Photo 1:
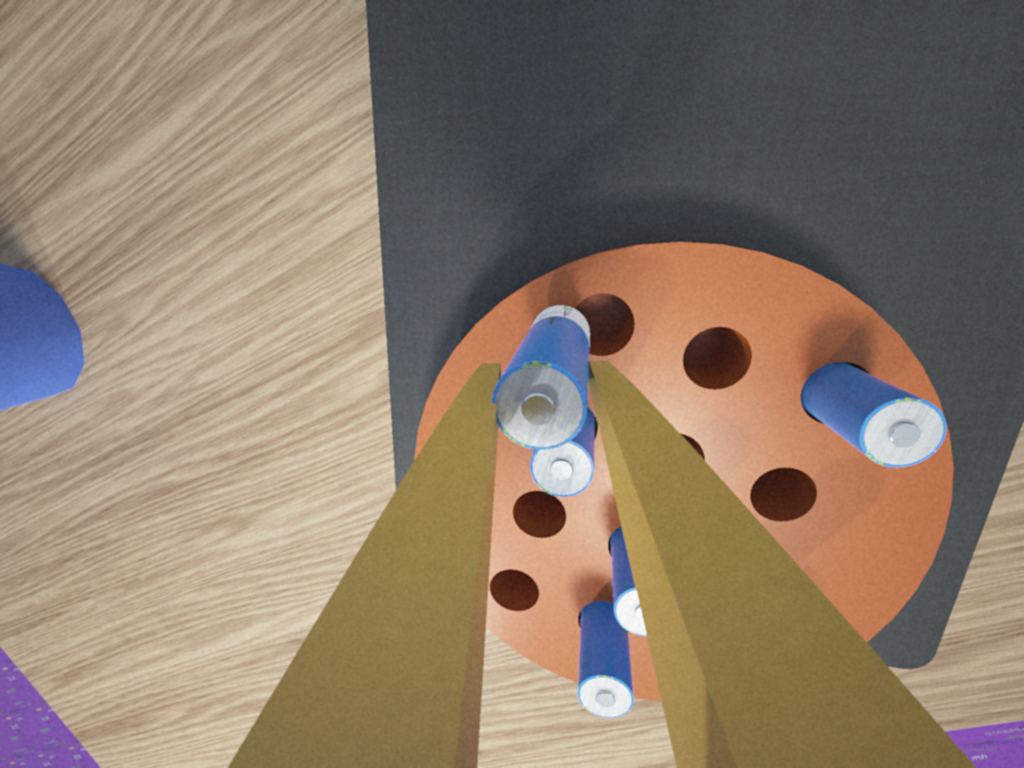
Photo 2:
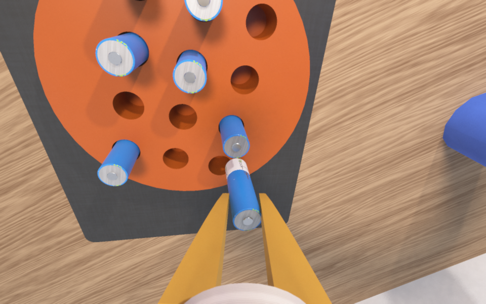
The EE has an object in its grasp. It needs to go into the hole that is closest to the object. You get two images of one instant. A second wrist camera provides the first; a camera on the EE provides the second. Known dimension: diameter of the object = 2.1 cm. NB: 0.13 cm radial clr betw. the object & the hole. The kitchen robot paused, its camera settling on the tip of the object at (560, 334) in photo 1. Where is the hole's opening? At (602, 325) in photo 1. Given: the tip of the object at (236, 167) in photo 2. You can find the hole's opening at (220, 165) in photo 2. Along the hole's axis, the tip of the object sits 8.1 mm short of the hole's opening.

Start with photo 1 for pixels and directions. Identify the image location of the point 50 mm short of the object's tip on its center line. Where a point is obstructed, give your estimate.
(547, 378)
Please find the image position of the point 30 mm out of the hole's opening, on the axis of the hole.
(603, 340)
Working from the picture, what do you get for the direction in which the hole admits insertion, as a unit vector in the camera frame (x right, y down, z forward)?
[0.18, -0.28, 0.94]
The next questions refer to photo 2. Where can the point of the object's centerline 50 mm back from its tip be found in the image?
(243, 201)
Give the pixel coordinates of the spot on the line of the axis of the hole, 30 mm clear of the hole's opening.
(222, 184)
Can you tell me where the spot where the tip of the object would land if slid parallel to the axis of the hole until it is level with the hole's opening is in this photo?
(235, 162)
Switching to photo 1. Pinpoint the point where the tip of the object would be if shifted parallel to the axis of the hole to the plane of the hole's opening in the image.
(562, 330)
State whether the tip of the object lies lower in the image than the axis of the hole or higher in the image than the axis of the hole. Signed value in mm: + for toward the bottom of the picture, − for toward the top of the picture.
2.3
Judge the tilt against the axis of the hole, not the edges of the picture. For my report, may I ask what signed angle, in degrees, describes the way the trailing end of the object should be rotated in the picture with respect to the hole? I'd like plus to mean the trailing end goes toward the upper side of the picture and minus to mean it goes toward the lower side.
+3°
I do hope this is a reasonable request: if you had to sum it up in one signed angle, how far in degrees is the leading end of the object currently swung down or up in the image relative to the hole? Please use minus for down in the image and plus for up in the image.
+3°
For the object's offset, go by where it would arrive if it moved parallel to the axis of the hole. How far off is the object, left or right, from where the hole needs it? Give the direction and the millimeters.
14.8 mm left
